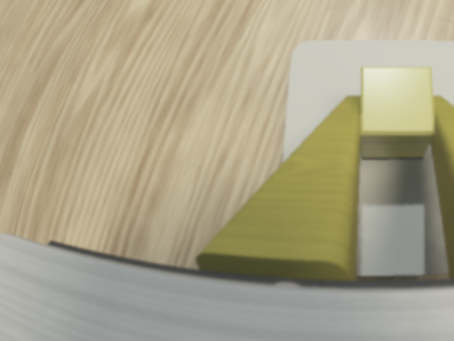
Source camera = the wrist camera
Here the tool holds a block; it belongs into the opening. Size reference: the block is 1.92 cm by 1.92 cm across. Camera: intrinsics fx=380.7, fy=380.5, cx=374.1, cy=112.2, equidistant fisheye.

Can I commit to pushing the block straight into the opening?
Yes. It's lined up and straight, so guide it straight in.
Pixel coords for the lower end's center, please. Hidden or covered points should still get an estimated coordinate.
(392, 129)
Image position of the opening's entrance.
(392, 130)
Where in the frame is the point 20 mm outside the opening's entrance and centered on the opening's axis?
(395, 108)
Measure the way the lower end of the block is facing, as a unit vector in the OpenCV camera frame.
[0.00, 0.34, 0.94]
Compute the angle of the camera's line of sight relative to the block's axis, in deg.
17
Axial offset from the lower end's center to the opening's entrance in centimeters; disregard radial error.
0.0 cm
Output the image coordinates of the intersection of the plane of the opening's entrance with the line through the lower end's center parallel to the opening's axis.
(392, 129)
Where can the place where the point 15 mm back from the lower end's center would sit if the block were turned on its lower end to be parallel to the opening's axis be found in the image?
(394, 114)
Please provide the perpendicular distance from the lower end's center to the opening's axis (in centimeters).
0.0
